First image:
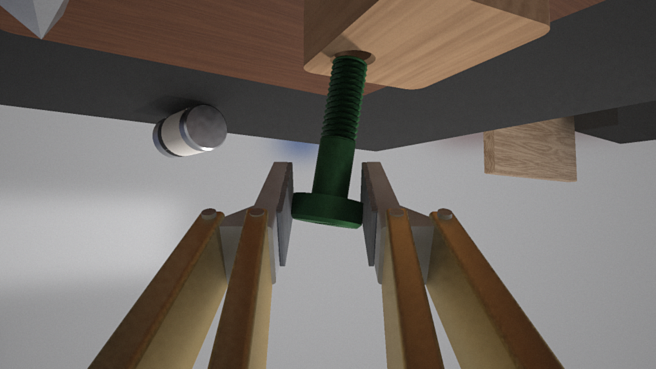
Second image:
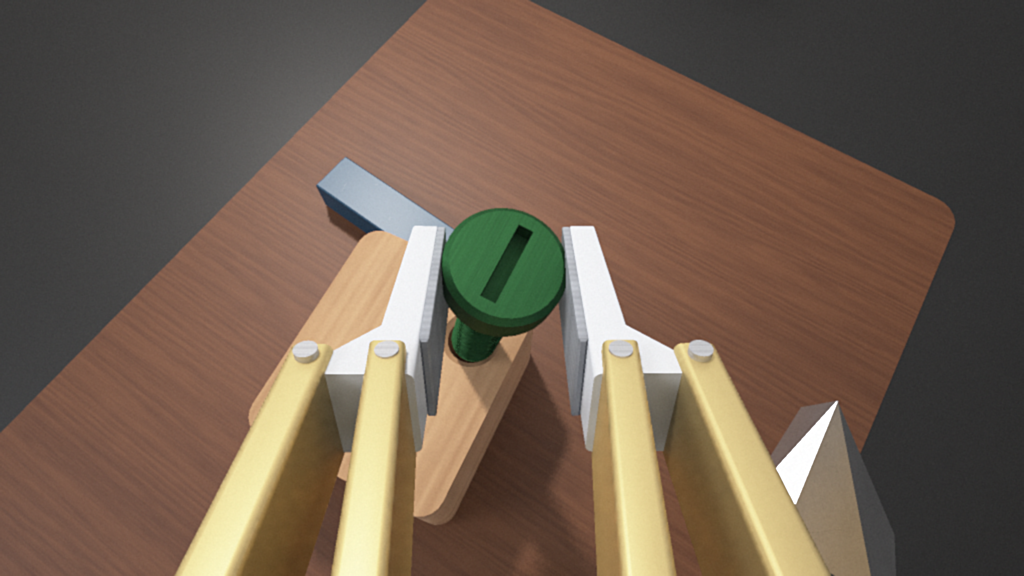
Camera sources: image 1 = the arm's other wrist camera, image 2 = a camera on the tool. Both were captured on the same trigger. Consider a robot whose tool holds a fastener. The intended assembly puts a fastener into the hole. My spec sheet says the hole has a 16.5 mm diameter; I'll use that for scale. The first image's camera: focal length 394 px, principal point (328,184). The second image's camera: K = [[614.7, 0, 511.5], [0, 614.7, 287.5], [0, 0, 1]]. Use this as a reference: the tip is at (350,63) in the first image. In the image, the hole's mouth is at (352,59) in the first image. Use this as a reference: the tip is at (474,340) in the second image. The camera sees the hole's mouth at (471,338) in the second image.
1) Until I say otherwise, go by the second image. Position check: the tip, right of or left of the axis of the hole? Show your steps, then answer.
Tip at (474,340), hole at (471,338)
Gap along the axis ≈ 2.2 mm
Pushed straight in, it lands at (474,342)
Its miss has a component of 2.8 px right
Scale that way ≈ 2.89 px/mm
Offset = 2.8 / 2.89 = 1.0 mm
=> right

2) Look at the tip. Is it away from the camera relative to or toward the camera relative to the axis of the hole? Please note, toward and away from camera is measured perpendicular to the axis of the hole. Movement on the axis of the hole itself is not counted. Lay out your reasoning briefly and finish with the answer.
The second image: tip at (474,340), hole at (471,338)
The first image: tip at (350,63), hole at (352,59)
Let g be the gap along the axis, d the offset away from the second image's camera, and s the offset to the right in the second image
s ≈ 1.0 mm
In the second image it looks -0.7 mm out along the axis: 0.33 g + 0.94 d - 0.01 s = -0.7
In the first image it looks 1.5 mm out along the axis: 0.93 g + 0.37 d + 0.03 s = 1.5
Solving: g = 2.2 mm, d = -1.5 mm
=> toward

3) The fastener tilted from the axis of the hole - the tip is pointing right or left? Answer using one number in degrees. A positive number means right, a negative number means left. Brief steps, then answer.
Tip at (474,340)
50 mm back along its center line: (494,292)
If it were straight, that would be at (465,280)
The difference has a component of 26.5 px right
At about 3.73 px/mm, that's 26.5 / 3.73 = 7.1 mm
Its tail end leans asin(7.1 / 50) = 8° that way, so its tip points left
=> -8

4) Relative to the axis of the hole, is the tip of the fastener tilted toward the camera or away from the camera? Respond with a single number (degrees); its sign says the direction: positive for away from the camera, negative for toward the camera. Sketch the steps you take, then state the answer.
Tip at (474,340)
50 mm back along its center line: (494,292)
If it were straight, that would be at (465,280)
The difference has a component of 15.6 px toward the camera
At about 3.41 px/mm, that's 15.6 / 3.41 = 4.6 mm
Its tail end leans asin(4.6 / 50) = 5° that way, so its tip points away from the camera
=> 5
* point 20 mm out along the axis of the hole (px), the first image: (352,103)
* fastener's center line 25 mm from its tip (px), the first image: (341,117)
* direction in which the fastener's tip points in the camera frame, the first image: [0.15, -0.98, 0.14]
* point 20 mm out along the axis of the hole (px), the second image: (467,318)
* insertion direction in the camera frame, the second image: [-0.01, 0.40, 0.92]
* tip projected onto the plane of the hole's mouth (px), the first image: (350,58)

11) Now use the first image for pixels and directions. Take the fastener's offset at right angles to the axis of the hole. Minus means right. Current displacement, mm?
1.1 mm

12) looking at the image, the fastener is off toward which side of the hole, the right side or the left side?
the left side
